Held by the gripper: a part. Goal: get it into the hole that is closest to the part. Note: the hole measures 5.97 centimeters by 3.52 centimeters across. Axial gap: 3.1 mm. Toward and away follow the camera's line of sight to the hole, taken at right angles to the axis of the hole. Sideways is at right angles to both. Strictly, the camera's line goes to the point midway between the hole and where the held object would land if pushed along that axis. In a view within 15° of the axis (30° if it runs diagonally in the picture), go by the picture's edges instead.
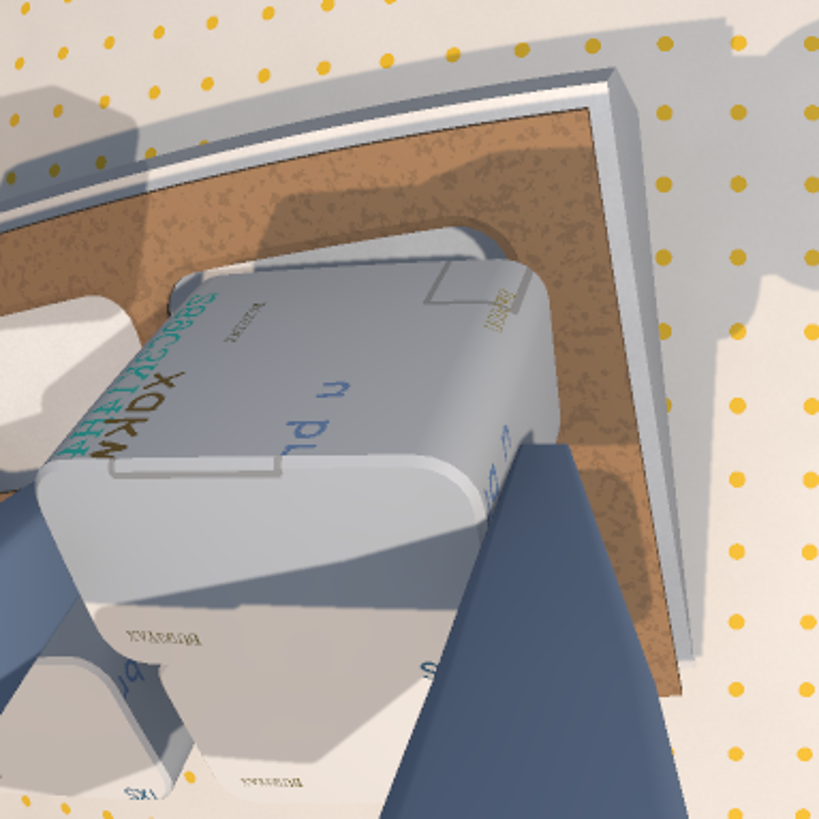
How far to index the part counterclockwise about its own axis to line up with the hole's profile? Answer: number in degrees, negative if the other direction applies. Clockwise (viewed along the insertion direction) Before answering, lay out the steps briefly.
Across its leading end, its midline runs from (215, 367) to (549, 356)
Matched to the hole, that would run from (220, 382) to (547, 340)
So it's rolled about 6° clockwise
=> +6
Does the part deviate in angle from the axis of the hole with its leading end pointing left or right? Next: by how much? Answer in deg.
Left, 2°
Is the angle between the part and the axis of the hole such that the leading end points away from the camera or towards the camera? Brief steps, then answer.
If it were straight, the part would be seen about 31° from end-on
It's seen about 35° from end-on
Its tail end leans 35 - 31 = 4° away from the camera, so its leading end points towards the camera
=> Towards
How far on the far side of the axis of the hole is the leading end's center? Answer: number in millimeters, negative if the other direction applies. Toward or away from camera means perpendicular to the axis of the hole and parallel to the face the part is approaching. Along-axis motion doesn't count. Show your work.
Leading end at (373, 361), hole at (340, 356)
Gap along the axis ≈ 3.1 mm
Pushed straight in, it lands at (378, 352)
Its miss has a component of 25.0 px towards the camera
Scale that way ≈ 5.49 px/mm
Offset = 25.0 / 5.49 = 4.6 mm
=> -4.6
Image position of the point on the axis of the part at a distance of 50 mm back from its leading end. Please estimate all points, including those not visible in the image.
(258, 578)
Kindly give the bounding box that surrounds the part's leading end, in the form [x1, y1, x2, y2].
[192, 261, 558, 447]
